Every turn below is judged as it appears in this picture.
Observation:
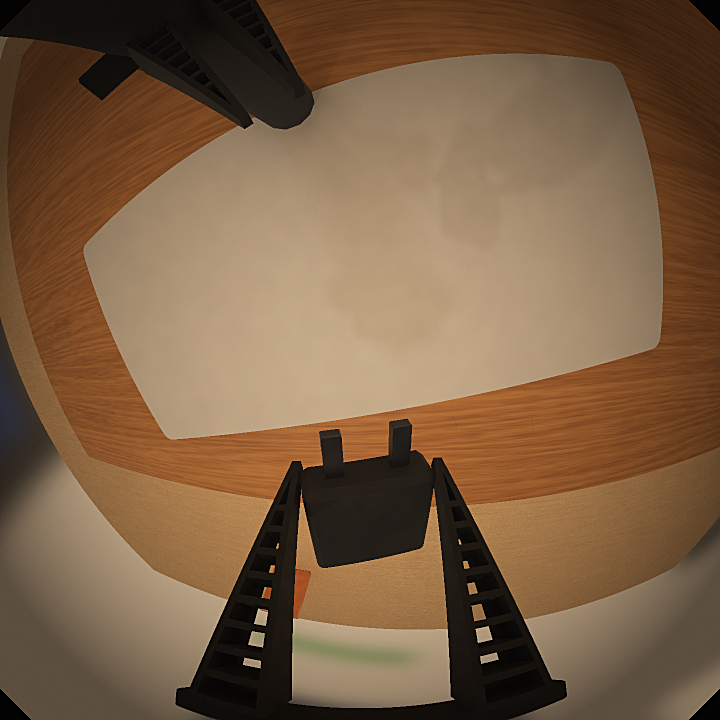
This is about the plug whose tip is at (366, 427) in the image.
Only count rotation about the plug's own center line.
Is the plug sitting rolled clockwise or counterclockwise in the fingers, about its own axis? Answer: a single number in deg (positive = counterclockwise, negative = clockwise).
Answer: +12.6
